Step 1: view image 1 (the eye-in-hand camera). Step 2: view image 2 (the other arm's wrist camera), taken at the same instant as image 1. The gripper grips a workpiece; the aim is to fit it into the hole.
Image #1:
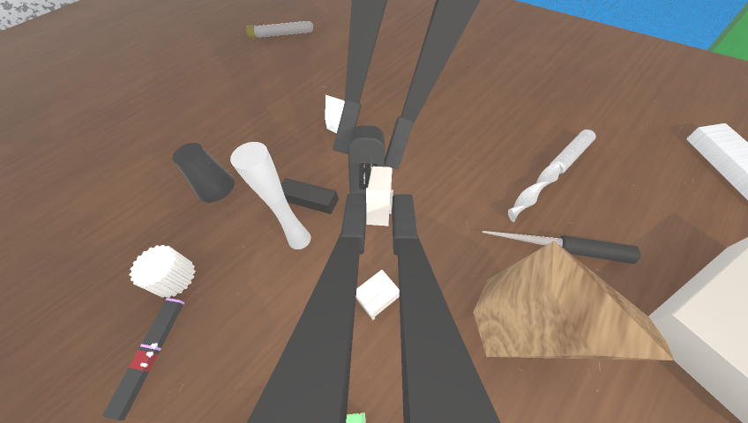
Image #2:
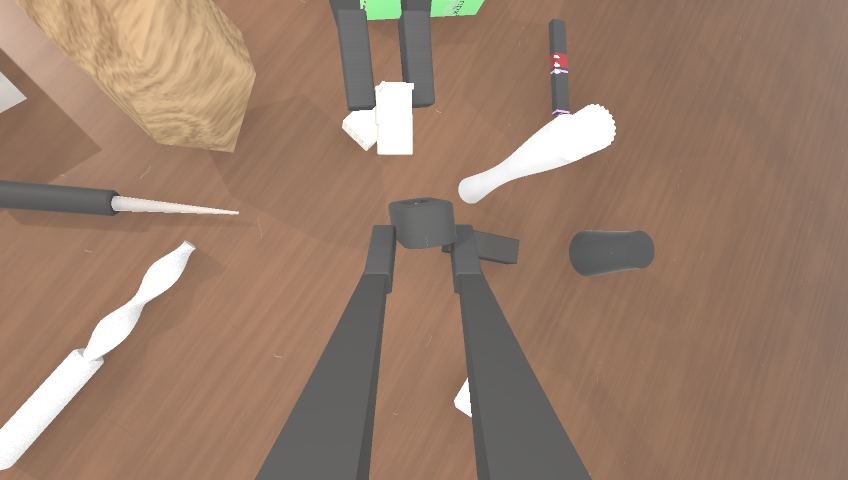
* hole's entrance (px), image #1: [367, 176]
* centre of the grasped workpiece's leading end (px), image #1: [381, 182]
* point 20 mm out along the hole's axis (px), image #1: [367, 197]
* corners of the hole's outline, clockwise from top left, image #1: [358, 163], [377, 163], [376, 189], [358, 189]
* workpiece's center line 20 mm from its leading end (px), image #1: [378, 203]
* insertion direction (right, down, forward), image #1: [0.00, -0.69, 0.73]
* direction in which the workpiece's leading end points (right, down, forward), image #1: [0.10, -0.62, 0.78]
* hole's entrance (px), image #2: [413, 202]
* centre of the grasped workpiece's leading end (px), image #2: [394, 154]
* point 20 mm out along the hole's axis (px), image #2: [407, 156]
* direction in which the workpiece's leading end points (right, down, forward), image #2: [0.00, 0.96, 0.27]
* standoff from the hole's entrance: 0.0210 m
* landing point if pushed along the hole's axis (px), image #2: [401, 206]
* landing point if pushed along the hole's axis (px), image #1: [380, 161]
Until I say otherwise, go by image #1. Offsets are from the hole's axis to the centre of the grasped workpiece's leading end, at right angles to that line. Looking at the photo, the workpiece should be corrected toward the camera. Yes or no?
No
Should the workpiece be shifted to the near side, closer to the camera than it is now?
No
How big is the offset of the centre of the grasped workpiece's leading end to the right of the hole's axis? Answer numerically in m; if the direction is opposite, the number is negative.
0.0082
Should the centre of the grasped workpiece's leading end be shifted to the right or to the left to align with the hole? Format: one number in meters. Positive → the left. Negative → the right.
0.0082
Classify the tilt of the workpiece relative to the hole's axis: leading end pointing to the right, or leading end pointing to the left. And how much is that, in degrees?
right, 6°
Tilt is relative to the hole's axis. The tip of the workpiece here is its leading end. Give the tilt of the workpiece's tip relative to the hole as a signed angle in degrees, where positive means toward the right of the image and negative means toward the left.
+6°
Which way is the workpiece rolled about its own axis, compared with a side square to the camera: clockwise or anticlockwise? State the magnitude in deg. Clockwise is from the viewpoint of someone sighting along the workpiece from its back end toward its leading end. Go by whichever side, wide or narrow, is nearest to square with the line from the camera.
anticlockwise, 6°
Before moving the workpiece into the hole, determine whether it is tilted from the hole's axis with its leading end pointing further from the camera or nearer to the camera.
further
